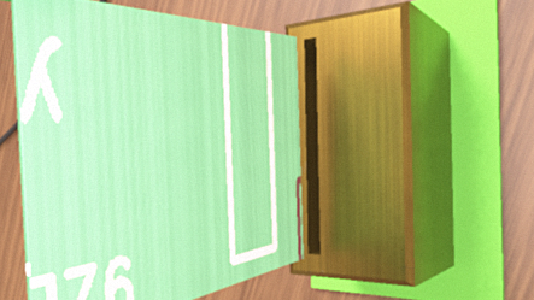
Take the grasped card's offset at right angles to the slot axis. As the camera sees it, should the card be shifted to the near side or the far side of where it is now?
the far side
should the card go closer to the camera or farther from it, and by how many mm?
farther from the camera, 1.3 mm
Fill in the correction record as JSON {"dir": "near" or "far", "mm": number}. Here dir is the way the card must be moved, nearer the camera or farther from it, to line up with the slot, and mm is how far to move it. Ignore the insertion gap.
{"dir": "far", "mm": 1.3}
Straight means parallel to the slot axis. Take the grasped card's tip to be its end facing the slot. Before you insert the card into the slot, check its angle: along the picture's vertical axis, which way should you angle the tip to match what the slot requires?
Down
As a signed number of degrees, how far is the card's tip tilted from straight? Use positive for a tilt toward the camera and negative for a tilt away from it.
+3°
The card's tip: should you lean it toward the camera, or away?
away
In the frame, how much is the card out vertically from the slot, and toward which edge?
1.0 mm, toward the bottom edge
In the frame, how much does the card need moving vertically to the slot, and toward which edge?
1.0 mm, toward the top edge
